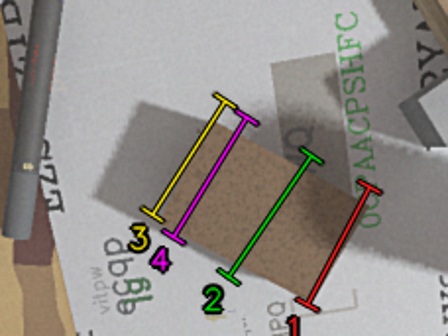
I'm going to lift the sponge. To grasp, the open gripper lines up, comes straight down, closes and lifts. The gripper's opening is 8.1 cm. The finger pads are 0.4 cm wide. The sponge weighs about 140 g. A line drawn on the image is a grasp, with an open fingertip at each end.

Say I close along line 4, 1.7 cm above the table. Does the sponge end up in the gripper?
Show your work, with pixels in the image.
Open fingertips: (173, 237) and (246, 117)
Way in: clear.
The fingers overlap it by 1.1 cm from their tips.
Width at the pads: 6.4 cm
Once gripped, the pads press on it head-on.
Weight: about 140 g
Center of mass: (261, 211), 3.7 cm horizontally from the middle of where it's gripped
The pads can hold that.
Answer: Yes.
